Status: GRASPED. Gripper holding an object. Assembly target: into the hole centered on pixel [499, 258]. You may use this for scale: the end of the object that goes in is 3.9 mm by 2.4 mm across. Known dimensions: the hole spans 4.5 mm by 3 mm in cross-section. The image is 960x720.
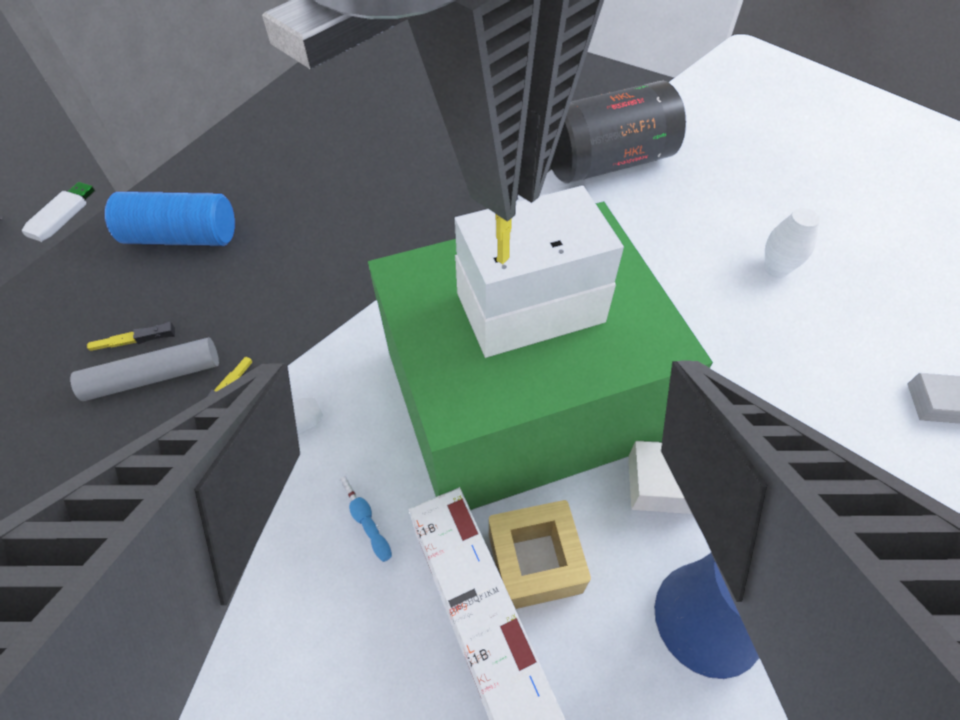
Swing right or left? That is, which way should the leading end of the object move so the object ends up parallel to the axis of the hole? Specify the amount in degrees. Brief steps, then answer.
Leading end at (503, 261)
10 mm back along its center line: (503, 238)
If it were straight, that would be at (504, 240)
The difference has a component of 0.5 px left
At about 3.06 px/mm, that's 0.5 / 3.06 = 0.2 mm
Its tail end leans asin(0.2 / 10) = 1° that way, so its leading end points right
So: 1 degree left
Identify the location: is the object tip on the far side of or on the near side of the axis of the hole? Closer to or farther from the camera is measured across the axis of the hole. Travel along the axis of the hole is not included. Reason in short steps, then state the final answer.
Leading end at (503, 261), hole at (499, 258)
Gap along the axis ≈ 8.6 mm
Pushed straight in, it lands at (502, 278)
Its miss has a component of 19.0 px to the near side
Scale that way ≈ 2.1 px/mm
Offset = 19.0 / 2.1 = 9.0 mm
So: Near side
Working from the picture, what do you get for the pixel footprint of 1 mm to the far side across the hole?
2.1
